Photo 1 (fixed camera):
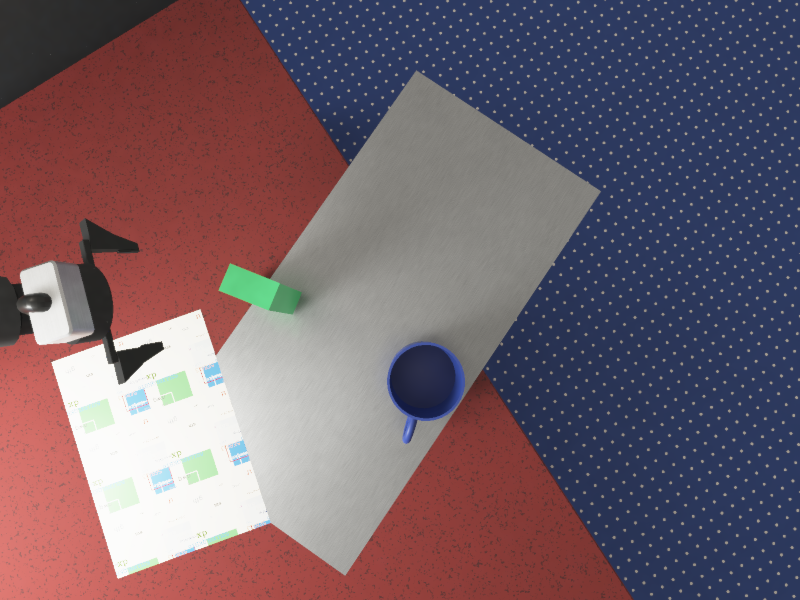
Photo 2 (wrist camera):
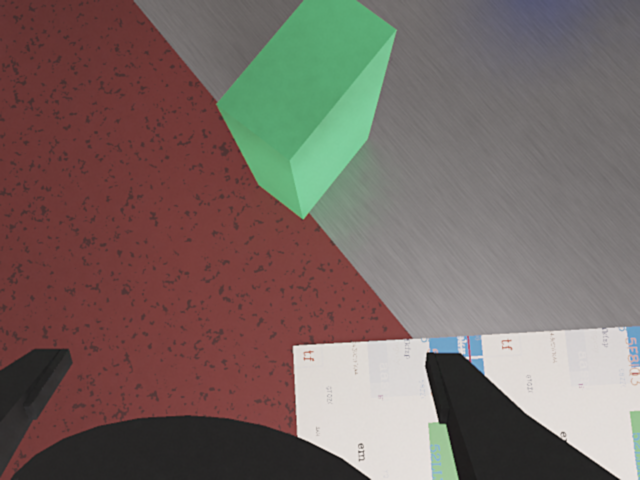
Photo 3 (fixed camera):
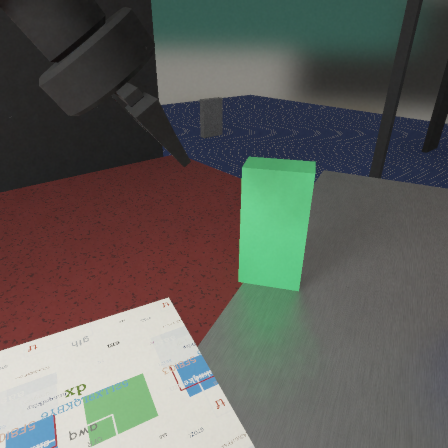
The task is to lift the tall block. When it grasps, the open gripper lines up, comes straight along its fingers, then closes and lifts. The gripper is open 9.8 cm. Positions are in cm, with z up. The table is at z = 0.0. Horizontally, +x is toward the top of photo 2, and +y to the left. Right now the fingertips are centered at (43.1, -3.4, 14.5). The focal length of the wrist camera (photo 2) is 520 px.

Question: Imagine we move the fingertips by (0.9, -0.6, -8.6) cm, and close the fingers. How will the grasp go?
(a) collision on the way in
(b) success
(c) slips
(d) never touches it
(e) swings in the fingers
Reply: d
